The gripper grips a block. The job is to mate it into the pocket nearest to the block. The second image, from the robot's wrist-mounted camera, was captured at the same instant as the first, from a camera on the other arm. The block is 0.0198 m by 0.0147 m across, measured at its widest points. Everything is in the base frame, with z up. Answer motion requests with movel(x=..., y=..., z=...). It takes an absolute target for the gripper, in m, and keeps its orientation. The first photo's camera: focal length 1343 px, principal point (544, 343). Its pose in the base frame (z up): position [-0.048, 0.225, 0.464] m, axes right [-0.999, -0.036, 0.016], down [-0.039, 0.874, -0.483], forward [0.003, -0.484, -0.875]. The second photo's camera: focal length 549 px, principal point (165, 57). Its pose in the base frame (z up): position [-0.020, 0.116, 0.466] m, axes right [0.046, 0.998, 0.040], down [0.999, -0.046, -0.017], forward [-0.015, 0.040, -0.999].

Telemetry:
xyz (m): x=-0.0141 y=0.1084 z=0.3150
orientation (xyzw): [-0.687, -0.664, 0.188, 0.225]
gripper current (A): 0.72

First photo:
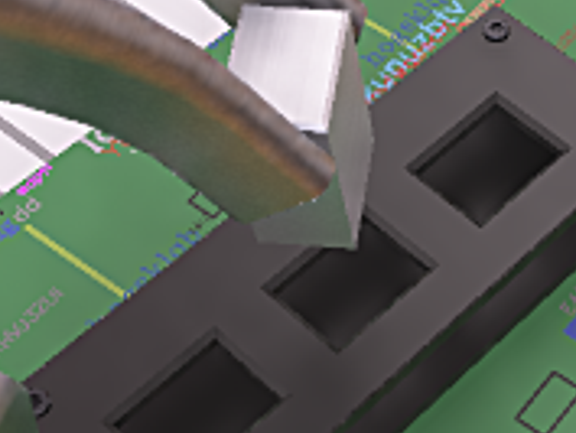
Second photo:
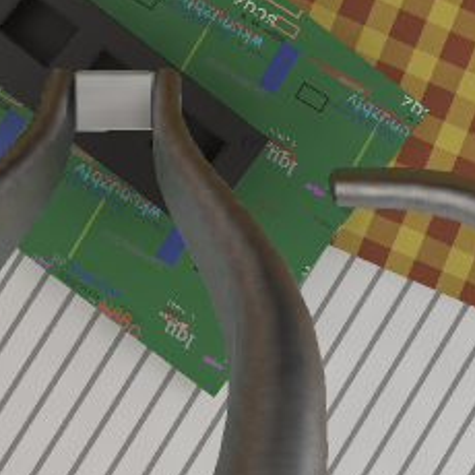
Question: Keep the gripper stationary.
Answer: movel(x=-0.0141, y=0.1084, z=0.3150)

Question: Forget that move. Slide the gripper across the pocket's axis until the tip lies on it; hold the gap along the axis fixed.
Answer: movel(x=-0.0158, y=0.1063, z=0.3150)
